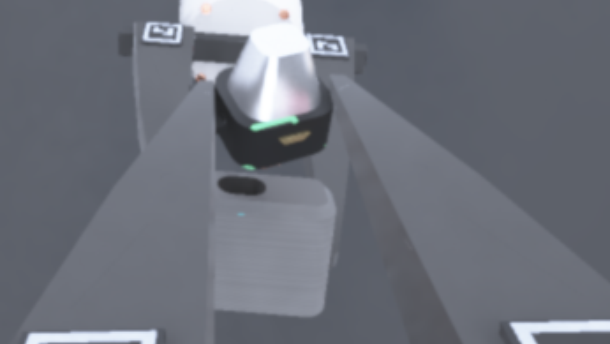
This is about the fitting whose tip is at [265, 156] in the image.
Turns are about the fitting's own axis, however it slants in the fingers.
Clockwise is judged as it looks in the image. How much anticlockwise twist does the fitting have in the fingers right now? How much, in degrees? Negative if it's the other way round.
21

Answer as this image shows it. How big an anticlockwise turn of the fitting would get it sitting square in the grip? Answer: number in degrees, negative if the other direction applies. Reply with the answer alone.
-21

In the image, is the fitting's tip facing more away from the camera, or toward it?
Away

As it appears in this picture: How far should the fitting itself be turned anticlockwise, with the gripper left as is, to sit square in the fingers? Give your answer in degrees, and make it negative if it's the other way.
-21
